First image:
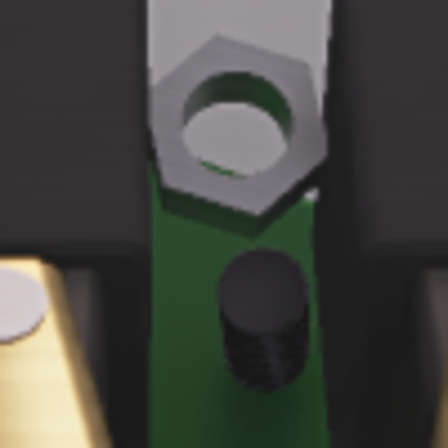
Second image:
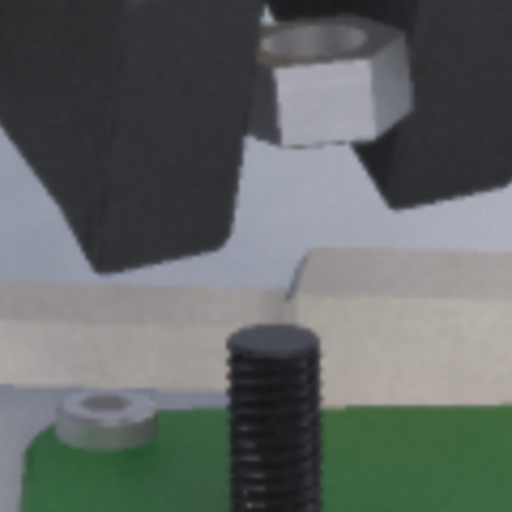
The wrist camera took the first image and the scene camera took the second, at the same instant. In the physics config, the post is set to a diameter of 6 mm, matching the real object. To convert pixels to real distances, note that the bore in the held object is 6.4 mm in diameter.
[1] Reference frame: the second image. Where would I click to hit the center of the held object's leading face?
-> (321, 123)
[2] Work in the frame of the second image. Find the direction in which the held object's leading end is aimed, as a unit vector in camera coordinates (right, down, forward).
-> [0.09, 0.98, 0.17]
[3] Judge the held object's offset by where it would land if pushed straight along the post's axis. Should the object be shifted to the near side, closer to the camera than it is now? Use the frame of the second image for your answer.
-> No
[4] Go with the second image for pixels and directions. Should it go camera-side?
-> No.
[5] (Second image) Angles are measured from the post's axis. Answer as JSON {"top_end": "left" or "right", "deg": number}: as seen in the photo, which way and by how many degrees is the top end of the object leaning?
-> {"top_end": "left", "deg": 4}
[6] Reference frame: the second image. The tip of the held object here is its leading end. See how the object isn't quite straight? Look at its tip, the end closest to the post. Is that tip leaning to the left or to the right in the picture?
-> Right
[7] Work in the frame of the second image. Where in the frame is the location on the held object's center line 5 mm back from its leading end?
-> (314, 42)
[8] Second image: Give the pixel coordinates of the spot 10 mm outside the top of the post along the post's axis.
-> (271, 179)
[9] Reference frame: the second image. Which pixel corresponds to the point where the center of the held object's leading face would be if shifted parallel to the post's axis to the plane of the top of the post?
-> (323, 354)
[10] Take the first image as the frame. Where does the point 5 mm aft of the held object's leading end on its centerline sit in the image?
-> (236, 123)
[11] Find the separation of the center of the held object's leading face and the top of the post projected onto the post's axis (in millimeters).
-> 14.4
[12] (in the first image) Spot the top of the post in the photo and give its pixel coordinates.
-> (262, 289)
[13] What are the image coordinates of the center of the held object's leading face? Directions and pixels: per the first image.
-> (232, 152)
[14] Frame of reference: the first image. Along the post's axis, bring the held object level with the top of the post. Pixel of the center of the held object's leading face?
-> (238, 227)
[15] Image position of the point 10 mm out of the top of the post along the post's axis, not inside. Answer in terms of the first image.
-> (260, 243)
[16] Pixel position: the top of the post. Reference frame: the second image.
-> (273, 337)
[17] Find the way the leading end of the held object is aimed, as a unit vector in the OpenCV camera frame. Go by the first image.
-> [0.00, 0.33, 0.94]
